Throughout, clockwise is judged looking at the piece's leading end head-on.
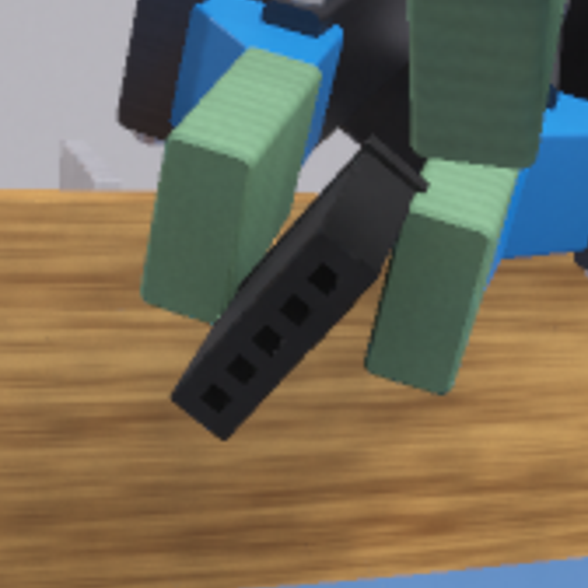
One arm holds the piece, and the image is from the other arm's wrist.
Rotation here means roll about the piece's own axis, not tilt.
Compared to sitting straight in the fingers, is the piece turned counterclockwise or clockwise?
Clockwise
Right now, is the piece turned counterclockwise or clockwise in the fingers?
Clockwise
